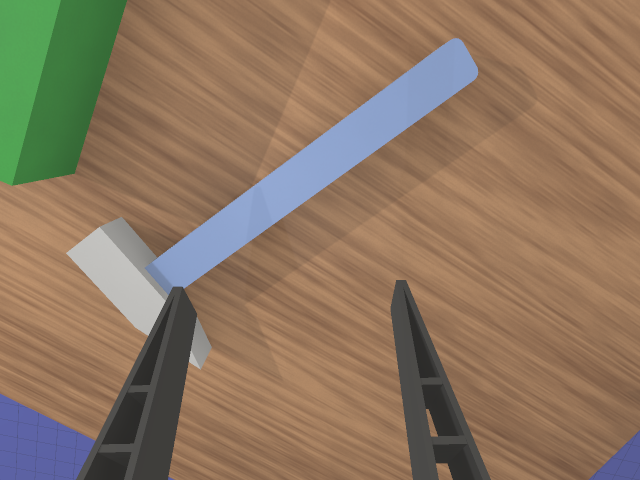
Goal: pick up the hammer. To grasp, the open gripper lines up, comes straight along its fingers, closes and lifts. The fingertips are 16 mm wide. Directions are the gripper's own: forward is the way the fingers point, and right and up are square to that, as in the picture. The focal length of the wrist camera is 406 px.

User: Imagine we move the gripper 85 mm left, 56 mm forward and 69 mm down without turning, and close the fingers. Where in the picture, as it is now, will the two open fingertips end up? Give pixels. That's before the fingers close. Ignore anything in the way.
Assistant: [83, 280] and [198, 276]

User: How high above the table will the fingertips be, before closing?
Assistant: 14 mm

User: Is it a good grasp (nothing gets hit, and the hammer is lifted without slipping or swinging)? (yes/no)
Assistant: no
